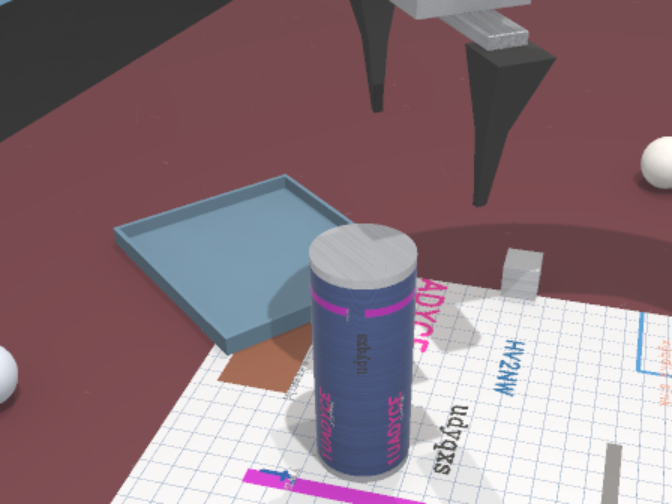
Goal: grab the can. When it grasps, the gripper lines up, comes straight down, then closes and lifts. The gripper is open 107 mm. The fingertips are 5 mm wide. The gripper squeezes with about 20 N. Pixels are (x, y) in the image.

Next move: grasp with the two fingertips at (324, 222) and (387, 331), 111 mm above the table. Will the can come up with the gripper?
Yes.
